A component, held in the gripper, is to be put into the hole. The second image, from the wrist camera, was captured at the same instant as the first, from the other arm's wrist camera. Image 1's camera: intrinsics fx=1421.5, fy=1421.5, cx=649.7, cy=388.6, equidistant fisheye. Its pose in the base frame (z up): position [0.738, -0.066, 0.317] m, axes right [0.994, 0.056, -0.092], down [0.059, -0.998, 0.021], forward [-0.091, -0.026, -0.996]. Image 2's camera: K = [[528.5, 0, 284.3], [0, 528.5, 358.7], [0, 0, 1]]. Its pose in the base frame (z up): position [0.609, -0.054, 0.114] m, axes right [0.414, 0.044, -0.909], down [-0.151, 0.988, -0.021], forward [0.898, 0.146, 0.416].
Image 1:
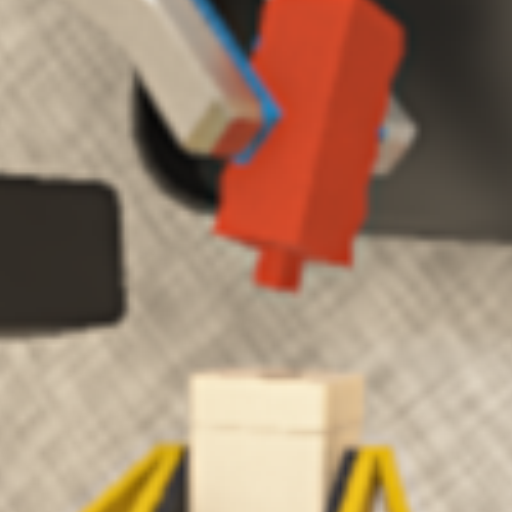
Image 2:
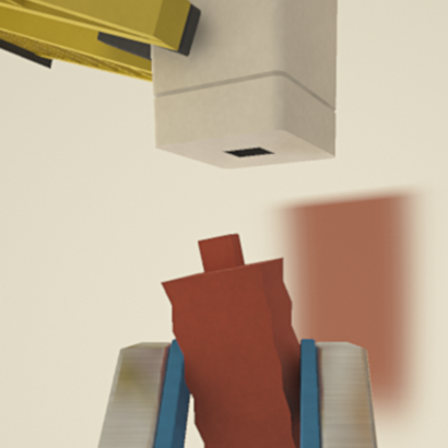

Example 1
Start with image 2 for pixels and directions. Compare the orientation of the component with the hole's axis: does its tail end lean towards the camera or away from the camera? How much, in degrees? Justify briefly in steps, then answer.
If it were straight, the component would be seen about 86° from end-on
It's seen about 88° from end-on
Its tail end leans 88 - 86 = 2° away from the camera, so its tip points towards the camera
Final answer: 2° away
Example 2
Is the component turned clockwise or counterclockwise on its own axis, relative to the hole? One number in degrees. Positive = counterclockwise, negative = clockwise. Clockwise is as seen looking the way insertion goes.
-12
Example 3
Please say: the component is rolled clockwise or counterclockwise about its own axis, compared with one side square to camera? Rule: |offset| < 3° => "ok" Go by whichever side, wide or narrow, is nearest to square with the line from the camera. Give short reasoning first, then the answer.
Across its tip, its midline runs from [202, 240] to [234, 233]
Square to the camera, that would run from [200, 240] to [235, 233]
So it's rolled about 21° counterclockwise
Final answer: counterclockwise
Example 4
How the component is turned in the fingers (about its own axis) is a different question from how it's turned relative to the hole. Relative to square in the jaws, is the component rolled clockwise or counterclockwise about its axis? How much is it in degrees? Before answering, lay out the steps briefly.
Across its tip, its midline runs from [202, 240] to [234, 233]
Square in the fingers, that would run from [200, 240] to [235, 233]
So it's rolled about 14° counterclockwise
Final answer: 14° counterclockwise
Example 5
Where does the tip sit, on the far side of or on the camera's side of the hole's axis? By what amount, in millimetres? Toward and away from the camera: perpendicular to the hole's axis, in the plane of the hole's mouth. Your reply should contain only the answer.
3.7 mm to the far side
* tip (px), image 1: [275, 288]
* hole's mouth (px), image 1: [280, 374]
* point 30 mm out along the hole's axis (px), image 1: [292, 136]
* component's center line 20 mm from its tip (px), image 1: [310, 130]
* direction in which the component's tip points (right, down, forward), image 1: [-0.18, 0.98, -0.06]
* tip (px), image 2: [218, 236]
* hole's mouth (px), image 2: [249, 152]
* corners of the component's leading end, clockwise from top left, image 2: [197, 240], [230, 233], [238, 233], [207, 239]
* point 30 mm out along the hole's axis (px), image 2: [251, 371]
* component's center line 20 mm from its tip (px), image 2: [246, 369]
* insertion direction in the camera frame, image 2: [0.00, -0.99, -0.17]
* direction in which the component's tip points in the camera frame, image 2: [-0.19, -0.96, -0.21]
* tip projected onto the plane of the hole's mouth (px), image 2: [216, 157]
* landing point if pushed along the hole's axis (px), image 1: [272, 378]
